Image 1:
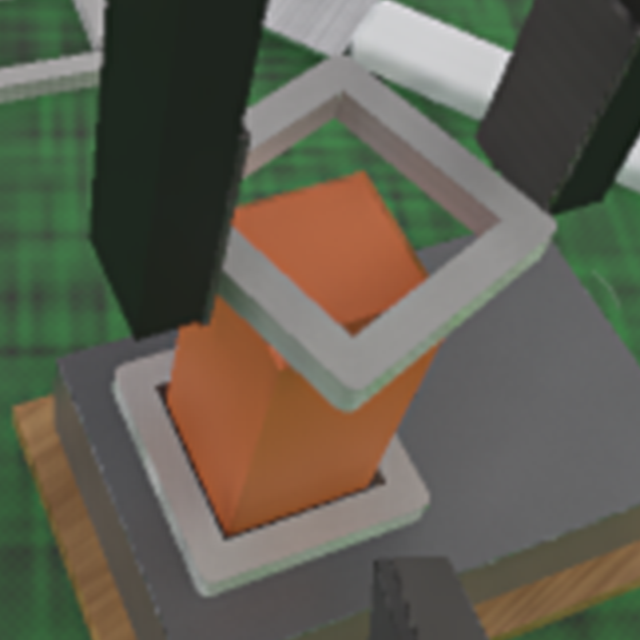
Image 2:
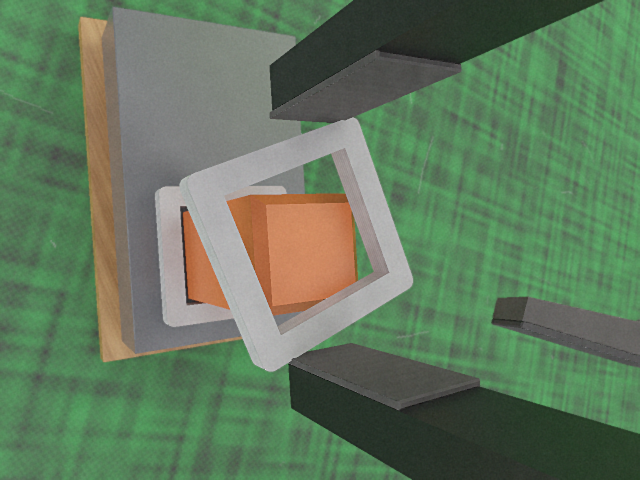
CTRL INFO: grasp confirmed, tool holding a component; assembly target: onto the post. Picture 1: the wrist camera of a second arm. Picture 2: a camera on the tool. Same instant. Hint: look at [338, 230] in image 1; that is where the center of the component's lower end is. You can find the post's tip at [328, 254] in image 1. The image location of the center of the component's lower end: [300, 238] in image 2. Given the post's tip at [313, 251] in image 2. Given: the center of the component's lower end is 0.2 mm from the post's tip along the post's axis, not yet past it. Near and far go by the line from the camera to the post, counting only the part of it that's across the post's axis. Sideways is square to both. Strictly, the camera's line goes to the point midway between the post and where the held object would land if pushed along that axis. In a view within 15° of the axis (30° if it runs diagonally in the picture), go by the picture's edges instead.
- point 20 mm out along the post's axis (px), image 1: [365, 140]
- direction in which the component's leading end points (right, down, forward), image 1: [-0.07, 0.61, 0.79]
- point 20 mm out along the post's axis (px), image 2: [378, 251]
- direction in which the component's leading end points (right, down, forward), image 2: [-0.50, 0.02, 0.86]
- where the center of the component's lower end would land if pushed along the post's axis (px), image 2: [300, 238]
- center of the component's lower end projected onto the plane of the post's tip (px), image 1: [338, 231]
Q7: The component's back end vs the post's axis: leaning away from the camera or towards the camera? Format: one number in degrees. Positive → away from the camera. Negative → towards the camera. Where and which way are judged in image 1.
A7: 0
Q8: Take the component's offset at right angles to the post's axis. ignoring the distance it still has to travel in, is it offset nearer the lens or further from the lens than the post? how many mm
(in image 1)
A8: further from the lens, 3.6 mm
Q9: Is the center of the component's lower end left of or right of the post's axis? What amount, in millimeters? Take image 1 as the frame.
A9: 0.3 mm right
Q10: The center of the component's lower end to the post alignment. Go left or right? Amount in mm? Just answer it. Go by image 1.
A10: 0.3 mm left
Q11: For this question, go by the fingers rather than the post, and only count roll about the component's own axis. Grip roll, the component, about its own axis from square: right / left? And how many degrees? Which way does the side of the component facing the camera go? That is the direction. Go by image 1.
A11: 20° right
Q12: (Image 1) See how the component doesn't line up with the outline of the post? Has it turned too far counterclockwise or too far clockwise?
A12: counterclockwise
